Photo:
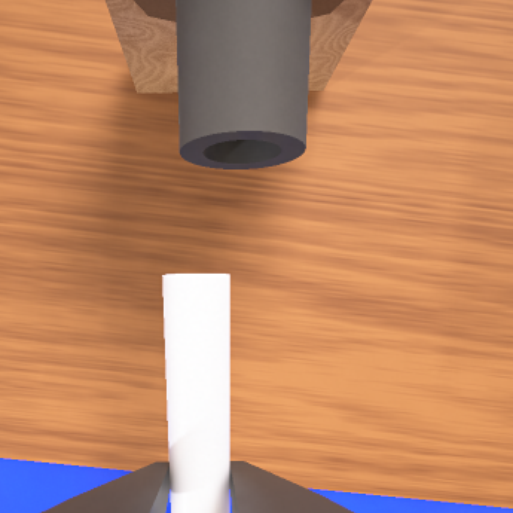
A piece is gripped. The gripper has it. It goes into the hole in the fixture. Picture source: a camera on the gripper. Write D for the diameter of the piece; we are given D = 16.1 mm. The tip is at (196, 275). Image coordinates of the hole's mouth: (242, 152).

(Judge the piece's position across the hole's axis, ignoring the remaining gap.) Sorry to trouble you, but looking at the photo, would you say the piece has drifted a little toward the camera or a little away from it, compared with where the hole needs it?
away
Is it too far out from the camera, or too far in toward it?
Too far out from the camera, 6.2 mm.
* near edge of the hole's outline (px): (244, 139)
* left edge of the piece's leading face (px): (162, 275)
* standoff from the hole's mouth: 24.3 mm
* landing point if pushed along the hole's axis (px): (194, 161)
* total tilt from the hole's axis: 0.0°
